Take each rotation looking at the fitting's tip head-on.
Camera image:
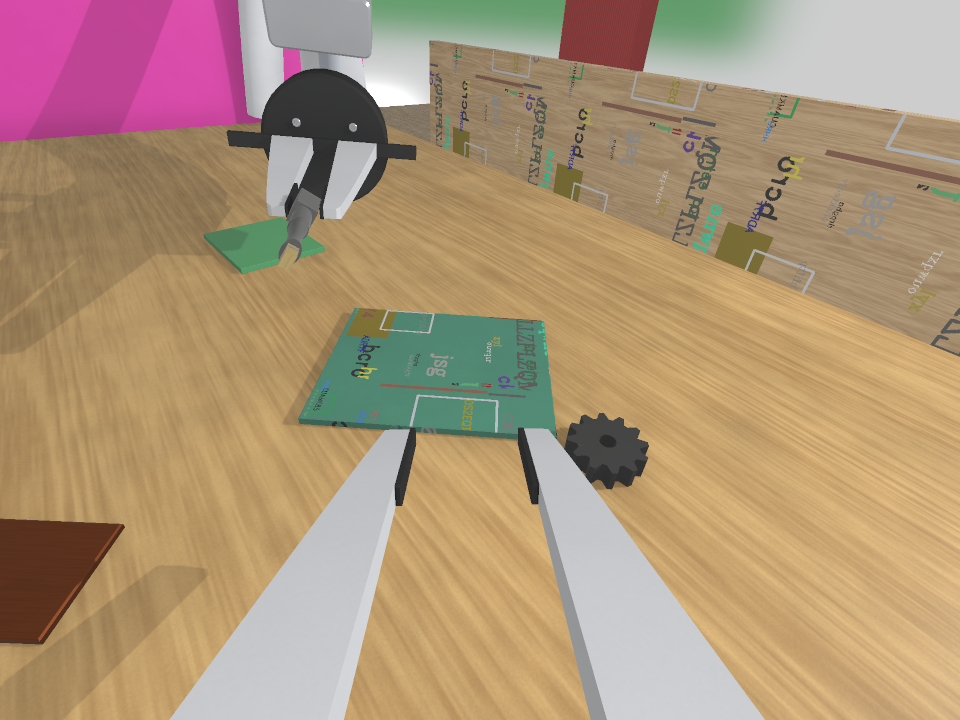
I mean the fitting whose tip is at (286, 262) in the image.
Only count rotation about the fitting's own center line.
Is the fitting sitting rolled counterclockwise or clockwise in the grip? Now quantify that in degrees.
31° clockwise

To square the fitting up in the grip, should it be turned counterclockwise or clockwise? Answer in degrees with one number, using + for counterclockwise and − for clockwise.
31
